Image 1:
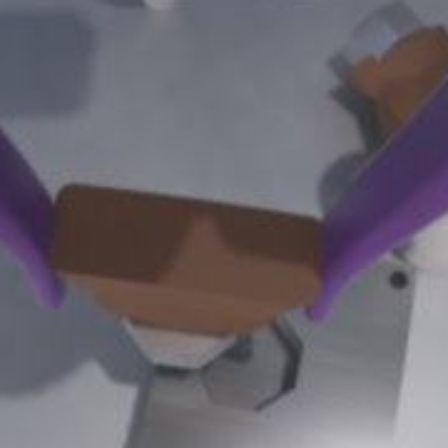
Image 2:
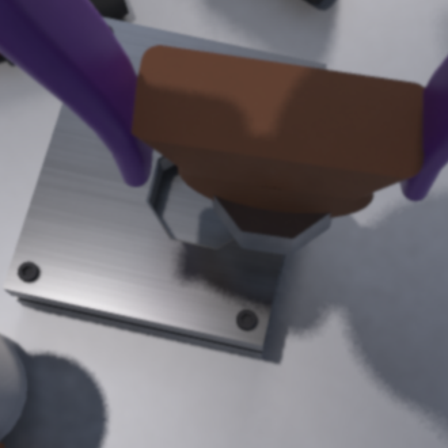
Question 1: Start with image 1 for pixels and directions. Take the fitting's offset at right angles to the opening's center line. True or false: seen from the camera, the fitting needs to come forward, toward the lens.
True

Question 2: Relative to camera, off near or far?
Far

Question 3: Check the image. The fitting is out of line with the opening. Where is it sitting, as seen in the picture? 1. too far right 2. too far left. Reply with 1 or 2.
2

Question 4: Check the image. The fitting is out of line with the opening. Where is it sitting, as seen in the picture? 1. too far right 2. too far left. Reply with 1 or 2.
2
